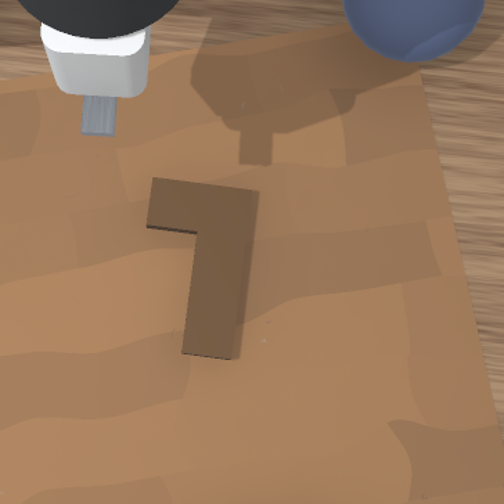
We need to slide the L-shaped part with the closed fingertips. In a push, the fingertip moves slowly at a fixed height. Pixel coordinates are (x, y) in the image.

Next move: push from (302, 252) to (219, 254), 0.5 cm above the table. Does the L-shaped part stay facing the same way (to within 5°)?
Yes.
